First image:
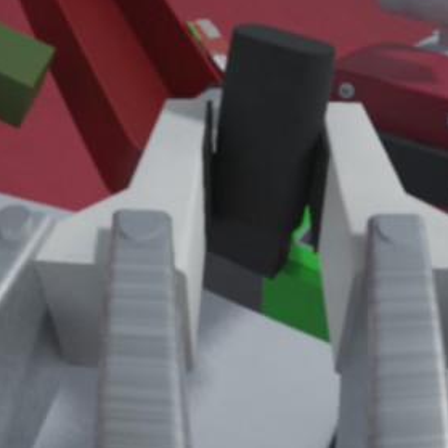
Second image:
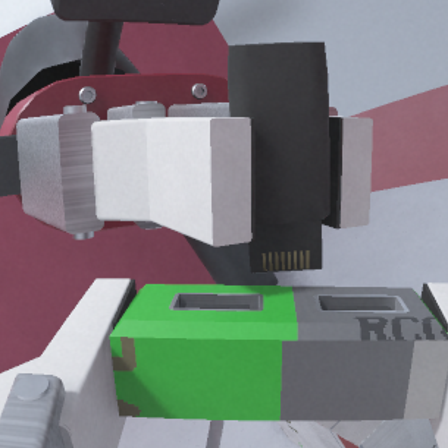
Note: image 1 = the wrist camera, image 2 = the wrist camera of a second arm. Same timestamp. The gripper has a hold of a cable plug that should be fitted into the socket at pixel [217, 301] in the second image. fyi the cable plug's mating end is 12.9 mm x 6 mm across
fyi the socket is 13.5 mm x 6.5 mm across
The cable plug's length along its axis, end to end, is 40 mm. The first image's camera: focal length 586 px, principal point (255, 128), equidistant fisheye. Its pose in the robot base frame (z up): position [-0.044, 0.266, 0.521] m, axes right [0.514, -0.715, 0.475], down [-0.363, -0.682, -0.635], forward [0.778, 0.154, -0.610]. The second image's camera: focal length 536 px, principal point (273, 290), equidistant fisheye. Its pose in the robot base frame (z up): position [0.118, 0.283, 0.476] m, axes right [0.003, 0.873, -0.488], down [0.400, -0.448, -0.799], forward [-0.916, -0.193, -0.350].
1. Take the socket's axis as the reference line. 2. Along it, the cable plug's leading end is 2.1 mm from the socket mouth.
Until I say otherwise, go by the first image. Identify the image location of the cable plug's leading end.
(247, 258)

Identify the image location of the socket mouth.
(338, 243)

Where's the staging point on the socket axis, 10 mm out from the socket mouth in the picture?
(343, 201)

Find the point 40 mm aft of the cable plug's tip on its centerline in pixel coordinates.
(283, 37)

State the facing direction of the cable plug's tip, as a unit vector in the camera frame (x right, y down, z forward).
[-0.14, 0.90, 0.42]

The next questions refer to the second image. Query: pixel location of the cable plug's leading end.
(285, 265)

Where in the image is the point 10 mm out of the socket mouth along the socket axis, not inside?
(216, 241)

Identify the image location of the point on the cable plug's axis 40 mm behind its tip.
(276, 43)

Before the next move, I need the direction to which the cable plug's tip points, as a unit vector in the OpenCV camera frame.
[0.04, 0.88, 0.46]

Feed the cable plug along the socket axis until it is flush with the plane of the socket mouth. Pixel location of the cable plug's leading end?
(285, 276)

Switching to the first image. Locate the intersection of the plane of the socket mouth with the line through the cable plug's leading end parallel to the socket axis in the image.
(247, 266)

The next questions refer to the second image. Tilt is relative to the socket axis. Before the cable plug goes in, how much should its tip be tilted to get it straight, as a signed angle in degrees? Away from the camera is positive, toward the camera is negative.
-8.2°

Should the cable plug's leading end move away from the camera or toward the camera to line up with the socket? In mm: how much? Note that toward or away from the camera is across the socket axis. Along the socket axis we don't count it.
toward, 14 mm

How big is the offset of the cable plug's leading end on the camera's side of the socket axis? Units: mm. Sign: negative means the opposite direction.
-14

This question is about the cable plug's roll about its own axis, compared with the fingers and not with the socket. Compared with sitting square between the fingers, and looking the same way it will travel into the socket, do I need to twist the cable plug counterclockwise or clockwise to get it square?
counterclockwise

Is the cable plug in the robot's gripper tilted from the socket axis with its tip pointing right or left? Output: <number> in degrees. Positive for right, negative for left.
3.8

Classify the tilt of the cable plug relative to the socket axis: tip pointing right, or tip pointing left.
right

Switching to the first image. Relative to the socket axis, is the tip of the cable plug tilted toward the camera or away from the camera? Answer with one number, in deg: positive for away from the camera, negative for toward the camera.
-5.9

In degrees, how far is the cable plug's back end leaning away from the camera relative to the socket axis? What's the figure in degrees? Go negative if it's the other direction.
5.9
